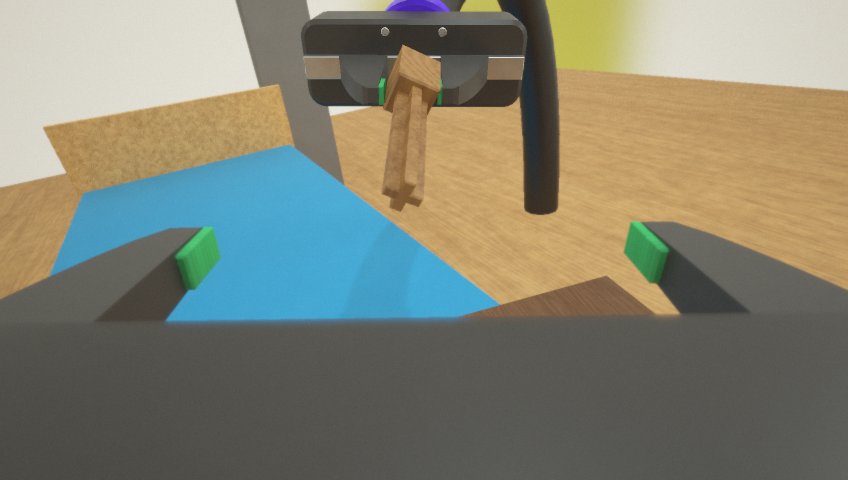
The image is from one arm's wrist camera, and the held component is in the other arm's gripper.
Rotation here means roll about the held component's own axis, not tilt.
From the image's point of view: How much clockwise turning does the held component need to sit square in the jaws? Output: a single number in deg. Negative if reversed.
-24.7
